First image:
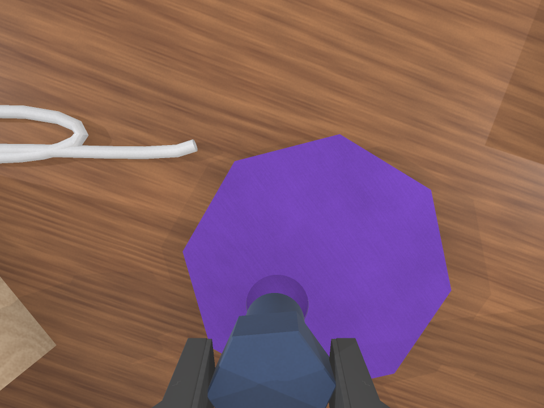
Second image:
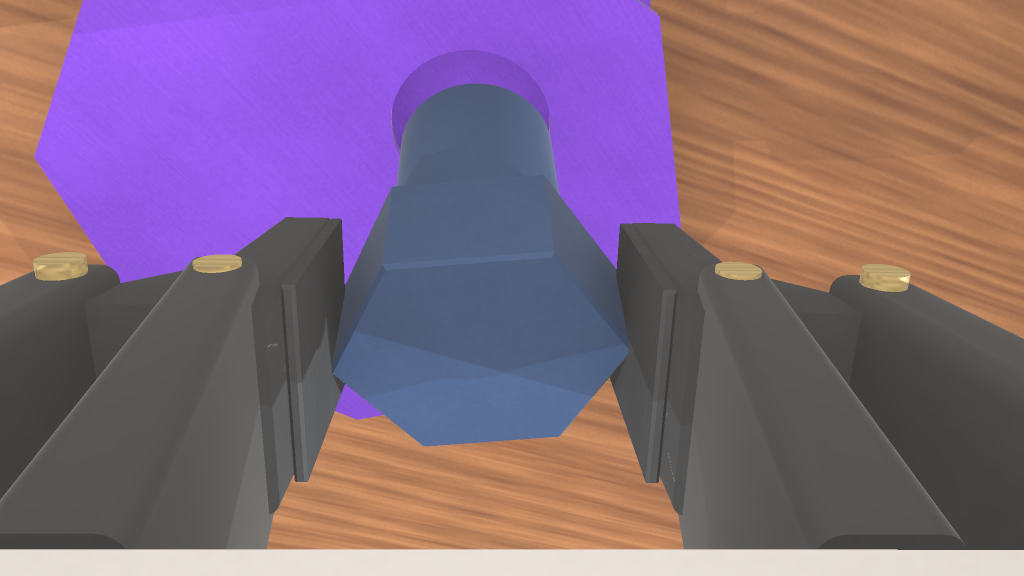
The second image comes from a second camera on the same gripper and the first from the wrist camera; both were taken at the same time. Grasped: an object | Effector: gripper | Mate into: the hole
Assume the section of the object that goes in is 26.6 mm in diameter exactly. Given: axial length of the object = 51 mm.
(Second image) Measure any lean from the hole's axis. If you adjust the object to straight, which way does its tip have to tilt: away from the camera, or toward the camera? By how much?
Away from the camera, 3 degrees
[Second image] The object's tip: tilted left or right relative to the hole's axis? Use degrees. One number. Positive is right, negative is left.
-1
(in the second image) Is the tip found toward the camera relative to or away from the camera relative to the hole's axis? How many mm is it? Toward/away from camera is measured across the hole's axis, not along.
toward, 2.1 mm
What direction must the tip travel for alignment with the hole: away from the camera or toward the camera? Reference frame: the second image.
away
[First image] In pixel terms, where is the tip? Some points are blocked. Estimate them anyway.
(274, 321)
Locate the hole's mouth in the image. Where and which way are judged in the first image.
(277, 304)
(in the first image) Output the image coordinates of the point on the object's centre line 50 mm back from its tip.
(270, 389)
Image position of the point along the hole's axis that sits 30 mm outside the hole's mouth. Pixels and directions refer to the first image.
(277, 335)
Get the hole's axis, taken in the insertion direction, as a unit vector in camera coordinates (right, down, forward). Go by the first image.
[0.01, -0.11, 0.99]
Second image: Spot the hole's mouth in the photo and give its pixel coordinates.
(470, 127)
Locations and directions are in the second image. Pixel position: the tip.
(476, 152)
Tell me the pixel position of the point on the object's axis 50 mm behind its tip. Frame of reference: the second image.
(481, 359)
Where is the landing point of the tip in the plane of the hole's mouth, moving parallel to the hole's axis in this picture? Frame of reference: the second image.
(476, 117)
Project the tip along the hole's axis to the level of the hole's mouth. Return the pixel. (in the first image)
(275, 309)
